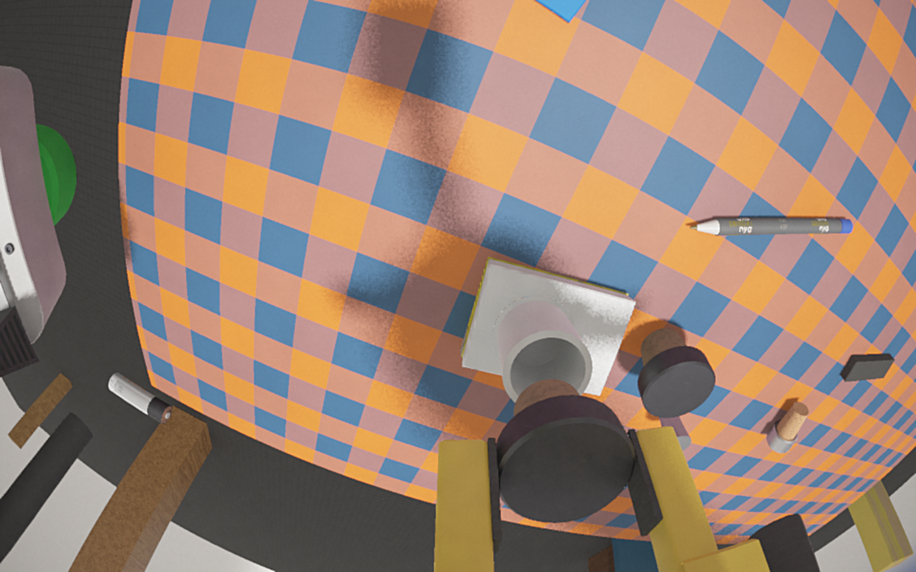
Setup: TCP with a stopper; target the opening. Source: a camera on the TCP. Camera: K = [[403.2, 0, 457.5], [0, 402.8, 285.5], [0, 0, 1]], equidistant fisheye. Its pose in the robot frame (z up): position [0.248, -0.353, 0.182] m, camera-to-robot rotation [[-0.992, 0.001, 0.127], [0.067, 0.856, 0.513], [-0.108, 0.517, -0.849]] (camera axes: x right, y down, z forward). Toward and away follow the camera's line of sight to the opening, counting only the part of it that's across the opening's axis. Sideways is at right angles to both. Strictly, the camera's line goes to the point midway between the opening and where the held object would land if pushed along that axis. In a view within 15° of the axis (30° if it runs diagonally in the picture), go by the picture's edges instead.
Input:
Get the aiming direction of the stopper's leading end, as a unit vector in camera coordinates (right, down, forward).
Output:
[0.04, -0.25, 0.97]
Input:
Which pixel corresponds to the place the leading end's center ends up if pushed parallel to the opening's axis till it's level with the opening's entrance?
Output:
(542, 391)
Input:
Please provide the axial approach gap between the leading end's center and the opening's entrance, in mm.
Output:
12 mm
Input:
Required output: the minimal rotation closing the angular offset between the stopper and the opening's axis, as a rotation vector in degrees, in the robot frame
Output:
[0, 0, 0]
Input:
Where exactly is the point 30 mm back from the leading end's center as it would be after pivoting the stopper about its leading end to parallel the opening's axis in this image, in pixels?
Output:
(565, 467)
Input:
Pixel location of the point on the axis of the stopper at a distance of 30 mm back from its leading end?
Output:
(565, 467)
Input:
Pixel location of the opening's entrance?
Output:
(548, 373)
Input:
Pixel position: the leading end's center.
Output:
(547, 409)
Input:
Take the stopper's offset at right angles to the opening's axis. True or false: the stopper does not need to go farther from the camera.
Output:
True
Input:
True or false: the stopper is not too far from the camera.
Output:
False
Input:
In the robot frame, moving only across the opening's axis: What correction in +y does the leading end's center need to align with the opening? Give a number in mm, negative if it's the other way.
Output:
-7
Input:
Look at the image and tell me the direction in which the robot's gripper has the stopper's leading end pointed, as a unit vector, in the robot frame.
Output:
[0.08, 0.29, -0.95]
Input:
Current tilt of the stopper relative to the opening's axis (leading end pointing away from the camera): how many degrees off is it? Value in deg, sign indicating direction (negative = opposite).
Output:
0
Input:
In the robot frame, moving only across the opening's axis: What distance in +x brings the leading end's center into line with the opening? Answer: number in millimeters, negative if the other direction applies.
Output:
-2
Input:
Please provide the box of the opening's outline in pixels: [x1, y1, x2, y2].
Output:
[510, 337, 585, 406]
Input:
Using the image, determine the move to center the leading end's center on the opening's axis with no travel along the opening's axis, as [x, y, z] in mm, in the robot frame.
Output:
[-1.7, -6.6, -2.1]
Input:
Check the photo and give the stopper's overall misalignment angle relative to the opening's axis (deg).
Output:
0 deg
